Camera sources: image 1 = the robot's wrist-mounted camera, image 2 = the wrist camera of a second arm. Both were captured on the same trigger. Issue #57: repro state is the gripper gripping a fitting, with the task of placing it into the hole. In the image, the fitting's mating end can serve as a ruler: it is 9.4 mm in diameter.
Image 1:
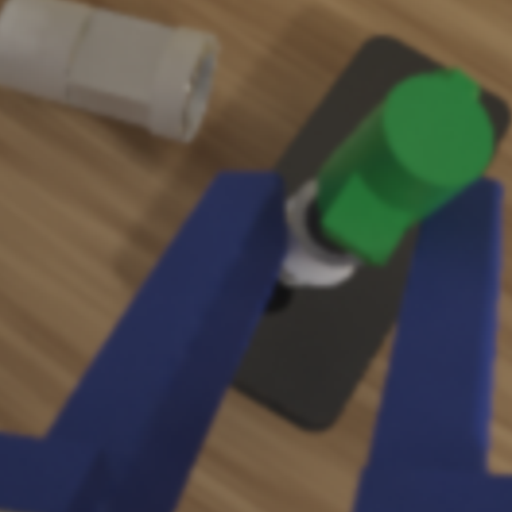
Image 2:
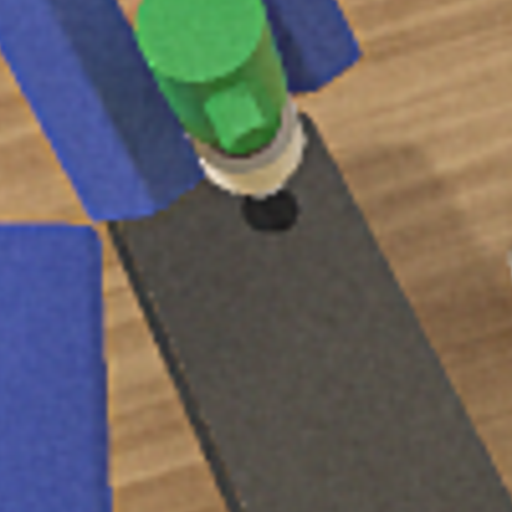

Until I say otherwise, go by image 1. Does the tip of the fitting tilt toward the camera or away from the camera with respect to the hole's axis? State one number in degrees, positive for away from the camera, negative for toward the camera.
+1

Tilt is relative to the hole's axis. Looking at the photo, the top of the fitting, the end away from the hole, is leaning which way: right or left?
right

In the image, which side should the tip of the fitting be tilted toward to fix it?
Right
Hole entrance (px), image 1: (268, 291)
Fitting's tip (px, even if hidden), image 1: (292, 262)
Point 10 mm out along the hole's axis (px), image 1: (268, 276)
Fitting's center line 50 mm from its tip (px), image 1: (400, 165)
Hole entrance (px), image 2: (270, 208)
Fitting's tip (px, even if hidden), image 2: (261, 169)
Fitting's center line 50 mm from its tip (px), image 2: (214, 58)
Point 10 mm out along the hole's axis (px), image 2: (274, 180)
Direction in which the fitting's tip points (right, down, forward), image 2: [0.25, 0.29, 0.93]
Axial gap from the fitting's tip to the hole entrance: 19.4 mm
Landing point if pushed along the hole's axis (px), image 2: (254, 226)
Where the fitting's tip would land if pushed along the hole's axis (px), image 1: (290, 292)

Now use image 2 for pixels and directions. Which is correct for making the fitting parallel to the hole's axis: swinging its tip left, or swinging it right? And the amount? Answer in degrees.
Left, 9 degrees

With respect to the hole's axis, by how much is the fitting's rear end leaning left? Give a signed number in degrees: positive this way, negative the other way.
+9
